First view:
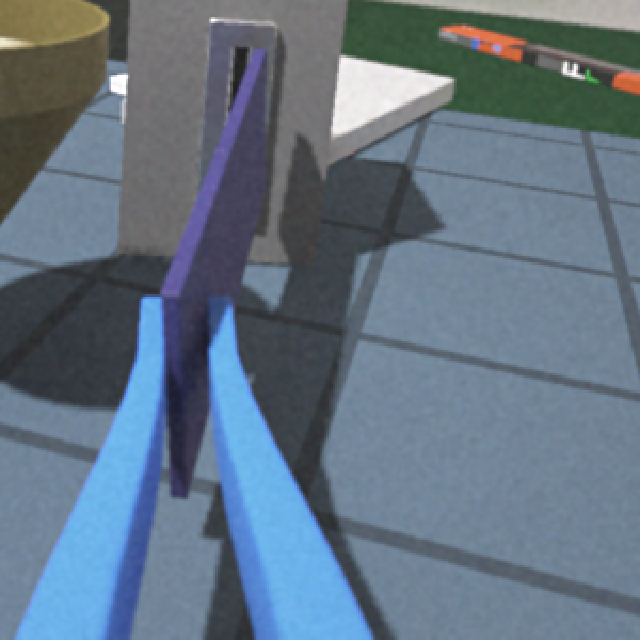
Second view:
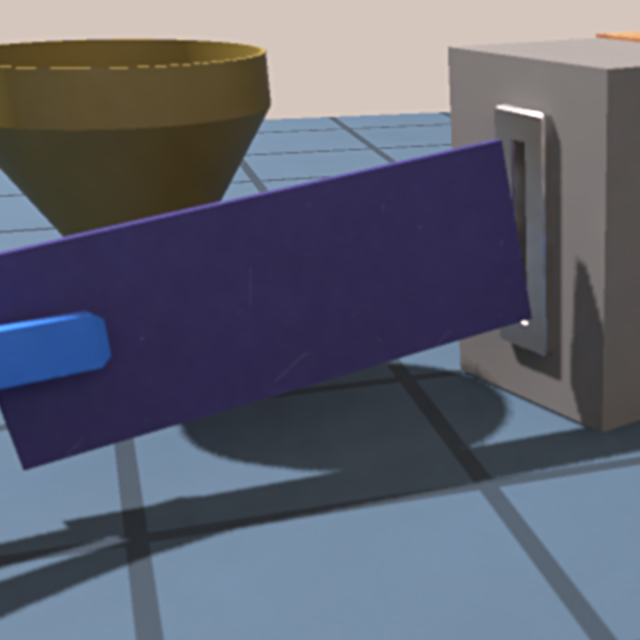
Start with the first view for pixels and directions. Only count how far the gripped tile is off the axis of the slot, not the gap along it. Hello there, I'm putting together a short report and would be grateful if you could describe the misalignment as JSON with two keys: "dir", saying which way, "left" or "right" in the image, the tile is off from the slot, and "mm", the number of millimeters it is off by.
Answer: {"dir": "right", "mm": 5.6}
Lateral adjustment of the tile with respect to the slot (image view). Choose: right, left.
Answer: Left
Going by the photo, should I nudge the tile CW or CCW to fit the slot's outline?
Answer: Nudge it 5° CW.
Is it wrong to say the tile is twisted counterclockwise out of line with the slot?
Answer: No
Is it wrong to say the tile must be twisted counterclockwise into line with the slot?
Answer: Yes
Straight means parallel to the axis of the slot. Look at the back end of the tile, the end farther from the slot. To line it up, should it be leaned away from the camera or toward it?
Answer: Toward it
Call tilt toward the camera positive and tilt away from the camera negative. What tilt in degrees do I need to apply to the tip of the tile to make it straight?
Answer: -4°
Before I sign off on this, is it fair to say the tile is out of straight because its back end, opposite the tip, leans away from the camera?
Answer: Yes
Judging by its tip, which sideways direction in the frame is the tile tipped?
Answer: Right
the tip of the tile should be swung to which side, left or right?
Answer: left
